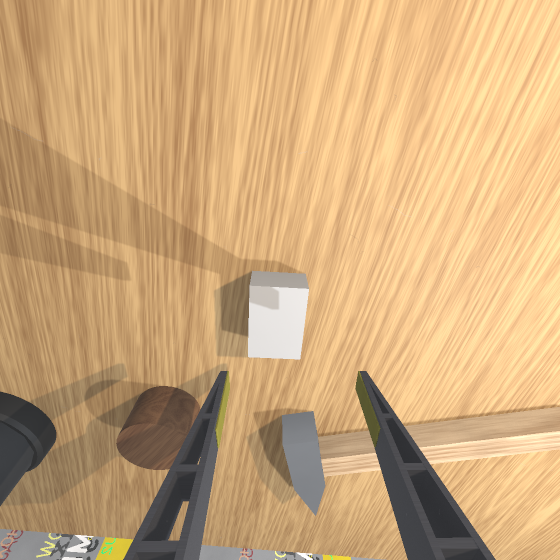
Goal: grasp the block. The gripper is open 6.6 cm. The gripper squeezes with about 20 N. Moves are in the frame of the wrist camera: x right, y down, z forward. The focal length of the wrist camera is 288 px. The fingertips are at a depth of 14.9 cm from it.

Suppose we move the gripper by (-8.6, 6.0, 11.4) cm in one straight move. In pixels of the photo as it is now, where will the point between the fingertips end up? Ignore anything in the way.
(193, 402)

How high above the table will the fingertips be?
-0.6 cm

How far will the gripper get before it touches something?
About 10.7 cm

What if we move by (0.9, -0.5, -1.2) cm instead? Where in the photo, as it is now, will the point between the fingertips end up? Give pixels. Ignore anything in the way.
(313, 377)

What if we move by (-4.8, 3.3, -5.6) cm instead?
(152, 542)
